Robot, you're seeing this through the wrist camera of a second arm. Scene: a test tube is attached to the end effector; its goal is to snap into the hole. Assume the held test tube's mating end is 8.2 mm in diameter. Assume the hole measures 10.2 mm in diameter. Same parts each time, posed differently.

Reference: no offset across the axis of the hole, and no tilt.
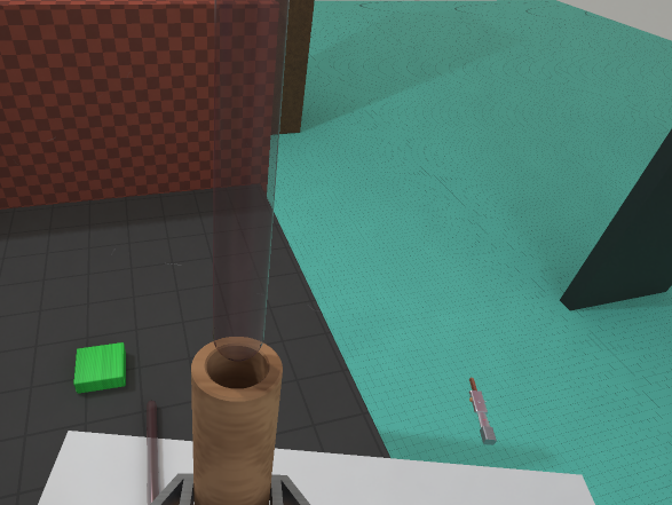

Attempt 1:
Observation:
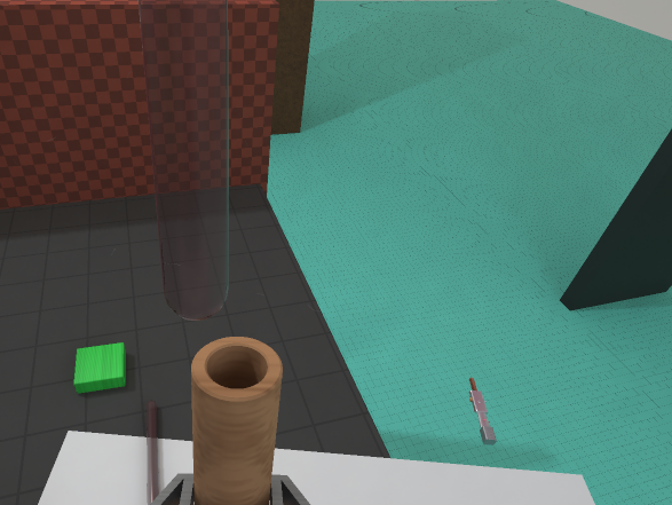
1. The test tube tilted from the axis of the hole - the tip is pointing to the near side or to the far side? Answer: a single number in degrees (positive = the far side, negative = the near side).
+1.4
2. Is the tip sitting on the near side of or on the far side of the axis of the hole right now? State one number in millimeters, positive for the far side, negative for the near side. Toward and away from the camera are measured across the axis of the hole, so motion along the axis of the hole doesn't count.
-7.9

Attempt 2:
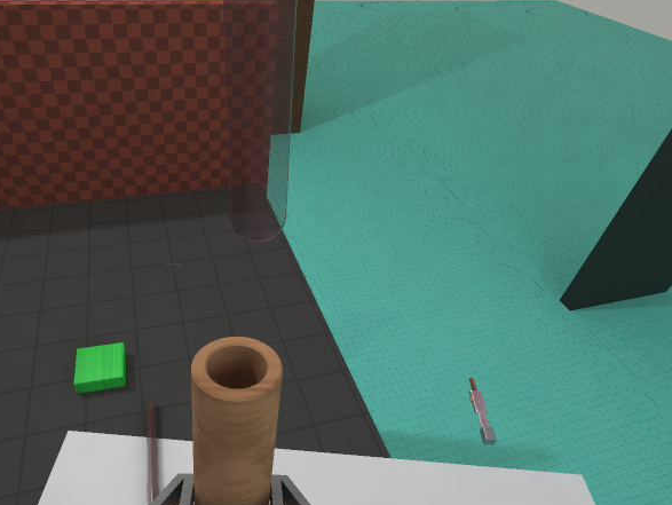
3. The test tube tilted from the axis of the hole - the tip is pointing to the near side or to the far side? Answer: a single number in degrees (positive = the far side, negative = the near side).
+7.6
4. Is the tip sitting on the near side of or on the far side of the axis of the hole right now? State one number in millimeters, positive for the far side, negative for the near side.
+4.1

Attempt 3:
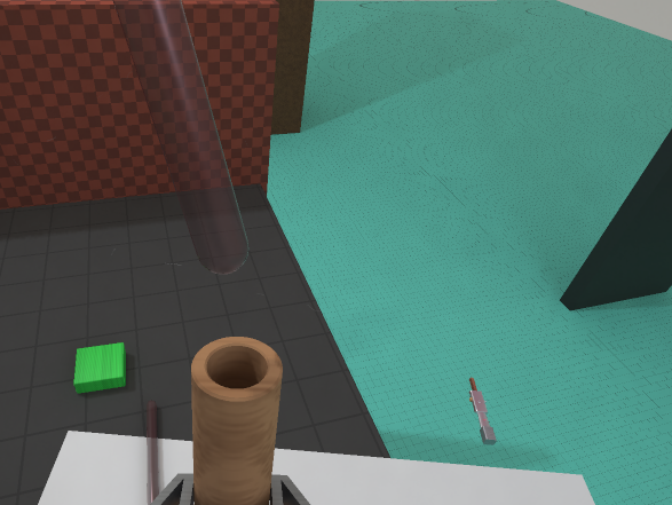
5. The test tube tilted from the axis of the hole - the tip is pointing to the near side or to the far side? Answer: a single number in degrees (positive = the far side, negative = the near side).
-5.5
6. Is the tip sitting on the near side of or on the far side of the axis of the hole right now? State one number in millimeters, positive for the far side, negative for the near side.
+5.3

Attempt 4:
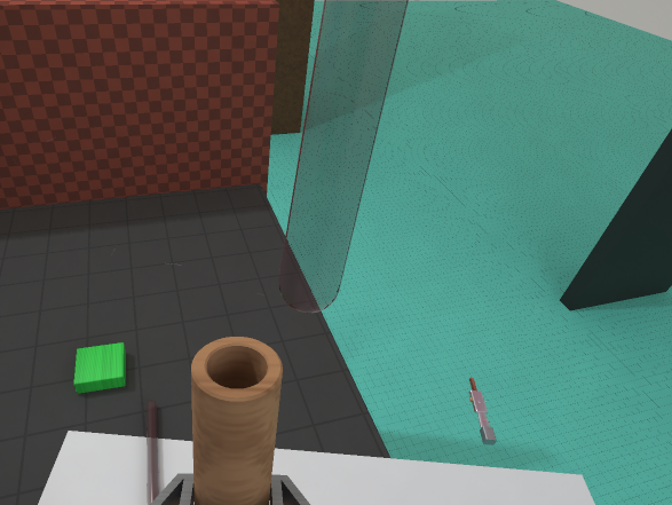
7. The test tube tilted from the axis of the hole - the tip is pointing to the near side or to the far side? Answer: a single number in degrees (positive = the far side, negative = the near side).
-1.4
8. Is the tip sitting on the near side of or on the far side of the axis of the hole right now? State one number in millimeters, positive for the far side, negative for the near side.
-5.8

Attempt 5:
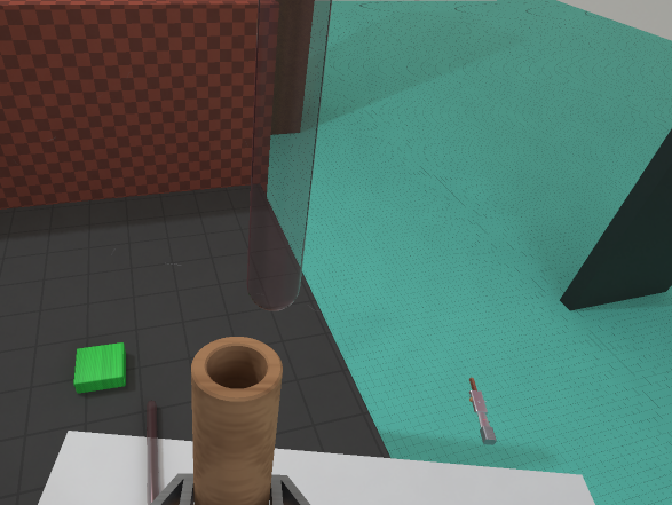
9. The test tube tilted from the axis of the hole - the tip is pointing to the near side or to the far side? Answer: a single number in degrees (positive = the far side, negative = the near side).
+1.9
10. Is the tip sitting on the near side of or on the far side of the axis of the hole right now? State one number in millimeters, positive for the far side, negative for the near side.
+2.0

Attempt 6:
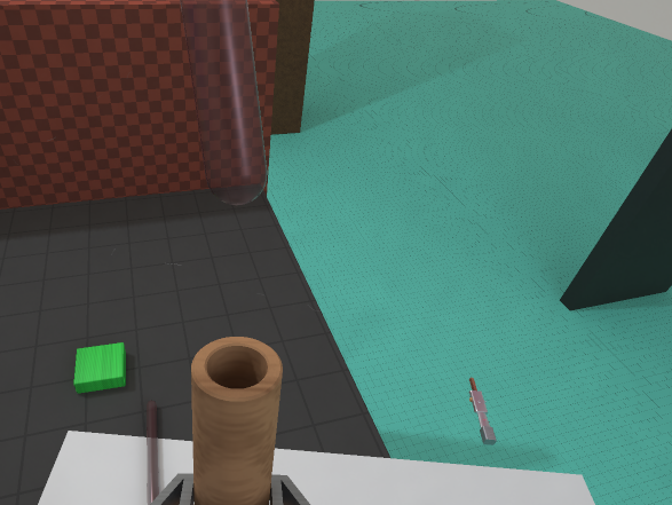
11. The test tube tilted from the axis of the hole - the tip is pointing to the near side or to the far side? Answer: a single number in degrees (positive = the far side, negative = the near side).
-17.0
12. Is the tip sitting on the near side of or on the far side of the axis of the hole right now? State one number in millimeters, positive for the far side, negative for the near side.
-0.2

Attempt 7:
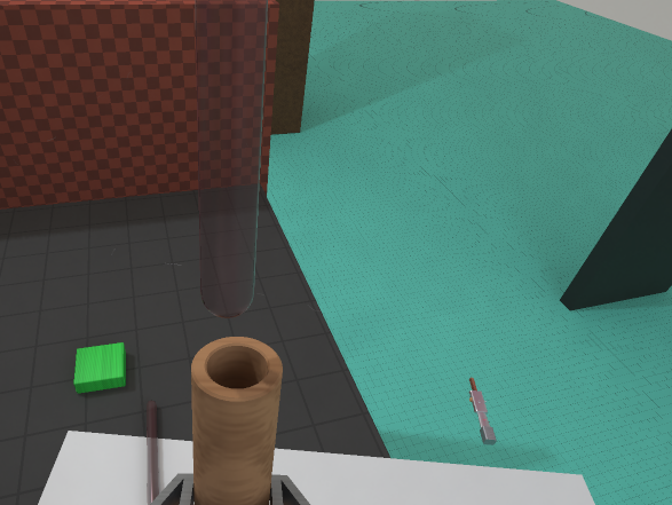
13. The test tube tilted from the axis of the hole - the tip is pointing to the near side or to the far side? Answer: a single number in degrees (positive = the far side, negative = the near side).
-0.3
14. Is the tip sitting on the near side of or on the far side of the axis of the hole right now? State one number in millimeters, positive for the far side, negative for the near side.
+1.2
